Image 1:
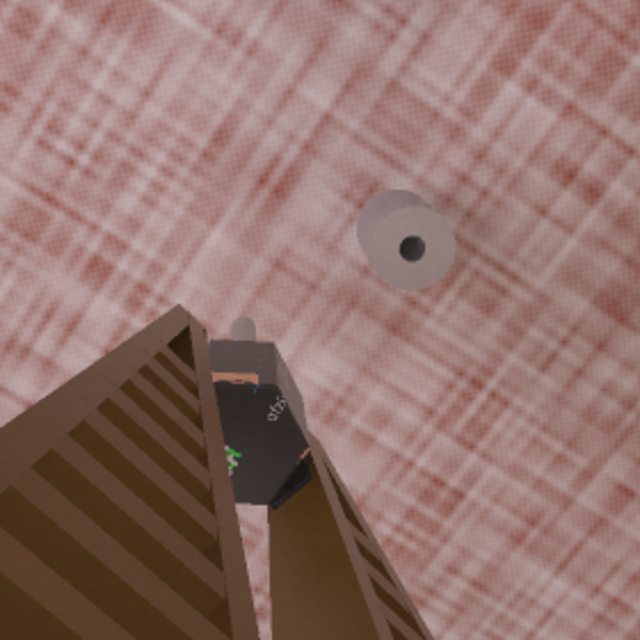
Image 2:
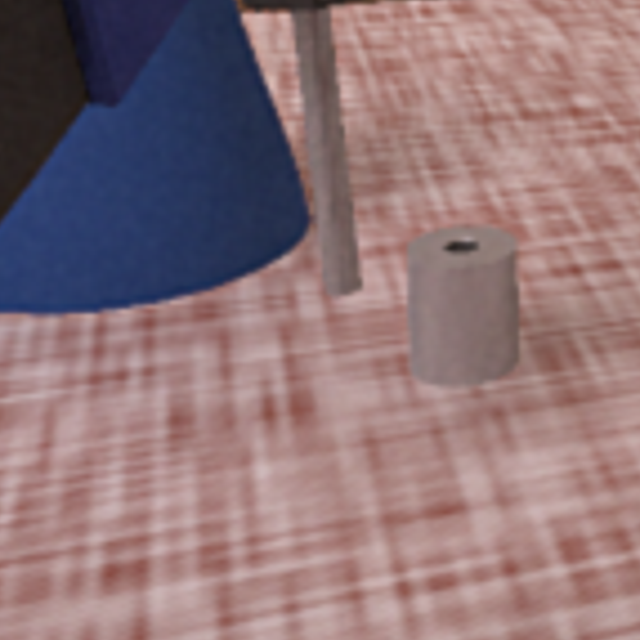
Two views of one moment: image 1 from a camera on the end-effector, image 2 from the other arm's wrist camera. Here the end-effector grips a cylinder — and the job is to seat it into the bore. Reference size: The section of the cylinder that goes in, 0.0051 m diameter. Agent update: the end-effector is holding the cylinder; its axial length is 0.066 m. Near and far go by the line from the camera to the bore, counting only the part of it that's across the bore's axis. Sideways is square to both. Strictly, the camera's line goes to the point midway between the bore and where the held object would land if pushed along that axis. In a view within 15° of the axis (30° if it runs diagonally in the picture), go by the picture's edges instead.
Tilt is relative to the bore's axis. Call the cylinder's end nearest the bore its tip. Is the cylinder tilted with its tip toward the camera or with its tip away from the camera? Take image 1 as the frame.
It's tilted 5° with its tip away from the camera.
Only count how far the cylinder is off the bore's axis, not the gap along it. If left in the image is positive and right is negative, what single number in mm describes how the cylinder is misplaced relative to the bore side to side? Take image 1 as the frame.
+37 mm
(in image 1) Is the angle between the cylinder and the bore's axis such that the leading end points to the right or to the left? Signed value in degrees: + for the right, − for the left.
0
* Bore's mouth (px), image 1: x=412, y=249
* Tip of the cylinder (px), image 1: x=243, y=329
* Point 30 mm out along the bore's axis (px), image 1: x=445, y=288
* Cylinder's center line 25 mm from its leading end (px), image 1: x=241, y=362
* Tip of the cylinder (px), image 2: x=343, y=289
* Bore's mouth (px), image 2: x=462, y=246
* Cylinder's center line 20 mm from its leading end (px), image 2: x=327, y=154
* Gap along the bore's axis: 9 mm
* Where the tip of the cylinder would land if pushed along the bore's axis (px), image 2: x=345, y=346
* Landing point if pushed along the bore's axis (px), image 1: x=242, y=316
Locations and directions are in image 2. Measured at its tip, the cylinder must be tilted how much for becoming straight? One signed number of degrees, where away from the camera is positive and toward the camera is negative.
+2°
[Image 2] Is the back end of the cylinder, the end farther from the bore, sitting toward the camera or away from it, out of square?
Away from it
